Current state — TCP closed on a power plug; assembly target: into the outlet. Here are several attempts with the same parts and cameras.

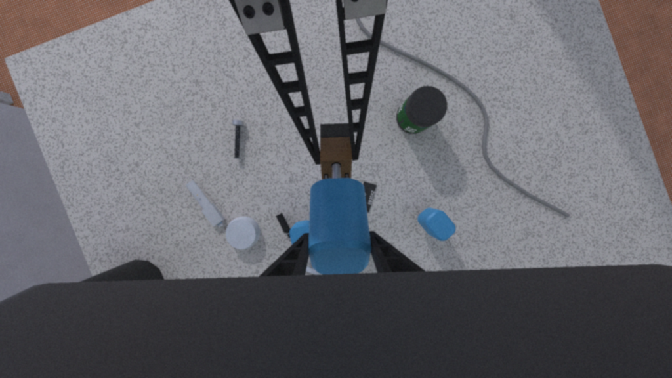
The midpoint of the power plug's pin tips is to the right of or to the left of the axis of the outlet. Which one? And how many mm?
0.0 mm

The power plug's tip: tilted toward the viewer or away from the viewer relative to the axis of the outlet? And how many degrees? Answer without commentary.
0°

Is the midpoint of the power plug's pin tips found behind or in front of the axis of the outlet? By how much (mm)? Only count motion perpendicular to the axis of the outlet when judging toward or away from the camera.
0.0 mm

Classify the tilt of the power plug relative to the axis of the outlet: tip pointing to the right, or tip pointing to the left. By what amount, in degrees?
0°
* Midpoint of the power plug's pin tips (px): [336, 172]
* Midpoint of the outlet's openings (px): [336, 171]

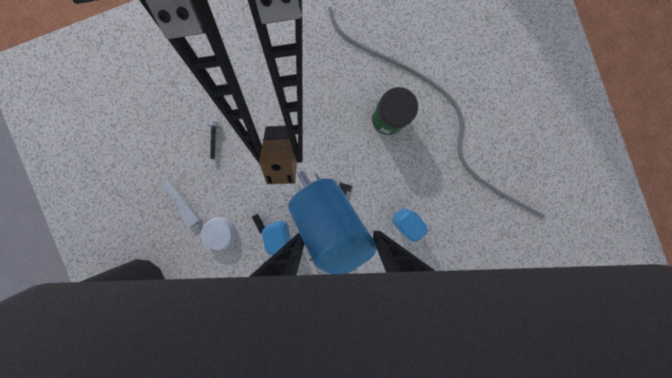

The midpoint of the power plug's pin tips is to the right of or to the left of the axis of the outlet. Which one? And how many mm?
Right, 16.3 mm

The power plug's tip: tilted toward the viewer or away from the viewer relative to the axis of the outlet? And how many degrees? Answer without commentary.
Away, 5°

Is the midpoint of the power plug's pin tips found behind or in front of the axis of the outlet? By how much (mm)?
In front, 3.8 mm

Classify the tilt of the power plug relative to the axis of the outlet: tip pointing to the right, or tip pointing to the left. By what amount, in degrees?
Left, 24°
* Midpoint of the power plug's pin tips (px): [305, 178]
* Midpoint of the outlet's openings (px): [278, 174]

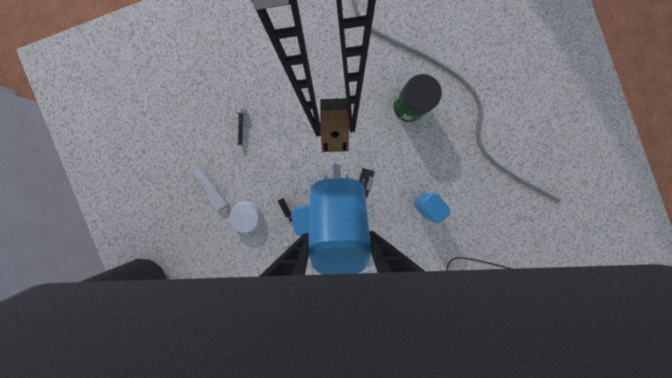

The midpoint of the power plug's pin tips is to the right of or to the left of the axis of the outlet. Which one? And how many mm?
0.0 mm

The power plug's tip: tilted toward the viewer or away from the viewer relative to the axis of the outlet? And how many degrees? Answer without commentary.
0°

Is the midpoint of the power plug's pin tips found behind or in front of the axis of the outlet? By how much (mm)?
0.0 mm

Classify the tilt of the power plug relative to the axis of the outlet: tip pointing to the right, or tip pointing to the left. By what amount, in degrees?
0°
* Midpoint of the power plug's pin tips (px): [336, 172]
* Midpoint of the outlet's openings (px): [335, 141]

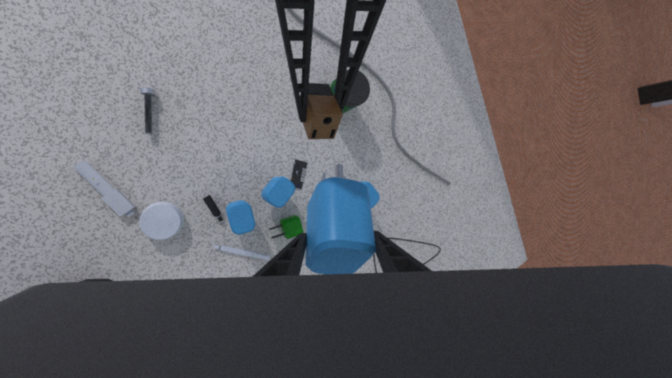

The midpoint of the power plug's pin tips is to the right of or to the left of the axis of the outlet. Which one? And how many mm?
Left, 3.9 mm

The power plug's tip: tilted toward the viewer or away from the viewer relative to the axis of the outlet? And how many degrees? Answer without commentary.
Away, 7°

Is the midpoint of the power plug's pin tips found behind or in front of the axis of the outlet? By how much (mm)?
Behind, 7.1 mm

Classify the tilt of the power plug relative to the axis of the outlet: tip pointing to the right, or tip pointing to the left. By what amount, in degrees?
Right, 14°
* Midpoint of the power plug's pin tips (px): [335, 172]
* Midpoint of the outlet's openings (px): [325, 127]

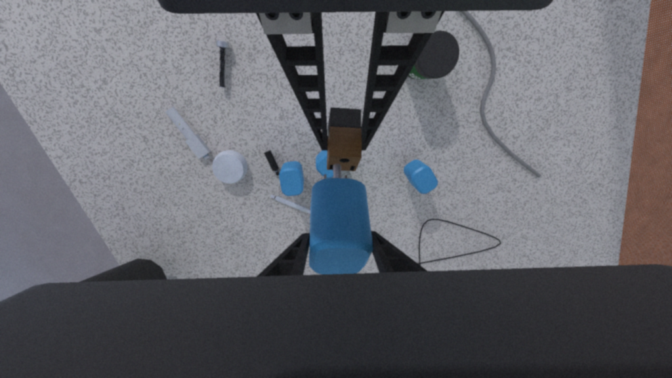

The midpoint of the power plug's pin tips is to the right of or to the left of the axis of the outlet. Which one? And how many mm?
Left, 4.3 mm

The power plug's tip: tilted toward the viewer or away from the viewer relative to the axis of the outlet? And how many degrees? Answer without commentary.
Away, 19°

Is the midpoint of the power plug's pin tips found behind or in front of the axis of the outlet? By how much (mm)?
Behind, 3.2 mm

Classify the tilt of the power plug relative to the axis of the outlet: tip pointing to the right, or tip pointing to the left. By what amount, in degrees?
Left, 3°
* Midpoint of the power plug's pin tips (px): [335, 172]
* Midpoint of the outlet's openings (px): [343, 164]
